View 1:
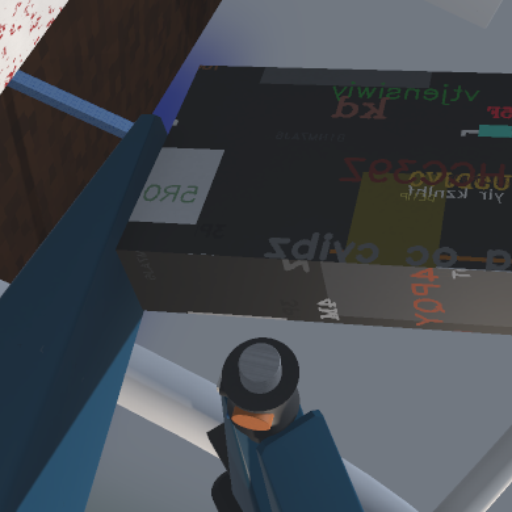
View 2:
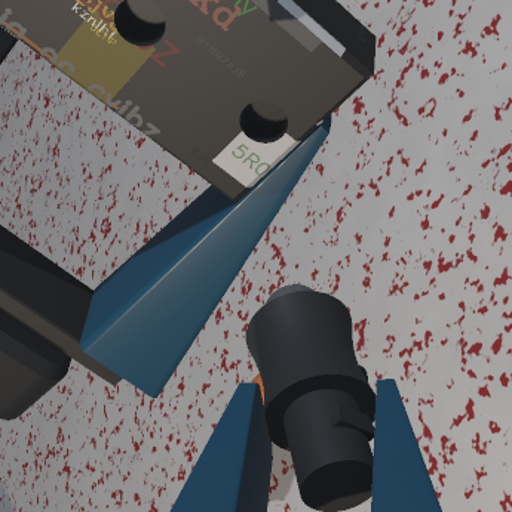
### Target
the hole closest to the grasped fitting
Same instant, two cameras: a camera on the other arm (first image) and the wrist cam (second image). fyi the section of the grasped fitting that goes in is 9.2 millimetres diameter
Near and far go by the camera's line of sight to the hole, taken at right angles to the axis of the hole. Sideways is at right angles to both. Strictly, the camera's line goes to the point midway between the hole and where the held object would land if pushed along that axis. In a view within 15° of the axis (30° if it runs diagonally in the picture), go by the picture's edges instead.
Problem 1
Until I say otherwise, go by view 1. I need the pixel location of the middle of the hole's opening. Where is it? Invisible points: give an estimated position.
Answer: x=232, y=221

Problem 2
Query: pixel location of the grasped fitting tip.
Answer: x=259, y=362

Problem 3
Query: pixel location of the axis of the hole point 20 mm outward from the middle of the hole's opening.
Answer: x=254, y=293

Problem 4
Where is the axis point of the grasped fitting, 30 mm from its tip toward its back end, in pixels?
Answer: x=264, y=409

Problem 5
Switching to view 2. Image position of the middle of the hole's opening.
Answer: x=263, y=122

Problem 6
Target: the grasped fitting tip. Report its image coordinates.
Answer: x=292, y=304

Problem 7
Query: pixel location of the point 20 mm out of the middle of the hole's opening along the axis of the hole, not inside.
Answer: x=252, y=181

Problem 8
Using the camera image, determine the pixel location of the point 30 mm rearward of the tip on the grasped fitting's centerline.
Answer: x=327, y=441

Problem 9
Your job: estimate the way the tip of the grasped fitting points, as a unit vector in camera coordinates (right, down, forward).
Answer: [-0.18, -0.71, 0.68]

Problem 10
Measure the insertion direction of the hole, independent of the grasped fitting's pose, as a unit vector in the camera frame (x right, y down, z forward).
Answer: [0.08, -0.72, 0.69]

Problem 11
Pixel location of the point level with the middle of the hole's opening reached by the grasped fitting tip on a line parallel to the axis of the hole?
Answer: x=314, y=122

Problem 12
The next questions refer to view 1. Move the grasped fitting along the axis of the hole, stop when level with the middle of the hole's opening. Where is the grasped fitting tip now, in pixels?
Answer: x=203, y=189

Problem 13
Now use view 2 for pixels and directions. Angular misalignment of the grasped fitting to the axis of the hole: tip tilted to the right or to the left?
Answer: Left

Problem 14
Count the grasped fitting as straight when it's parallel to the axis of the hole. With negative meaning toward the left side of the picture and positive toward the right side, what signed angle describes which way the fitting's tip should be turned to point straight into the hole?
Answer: +14°

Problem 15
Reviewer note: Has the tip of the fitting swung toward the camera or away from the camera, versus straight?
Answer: The tip has swung 2° away from the camera.

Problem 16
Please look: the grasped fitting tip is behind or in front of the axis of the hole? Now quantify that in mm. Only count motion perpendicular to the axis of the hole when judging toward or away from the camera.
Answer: In front, 1.9 mm
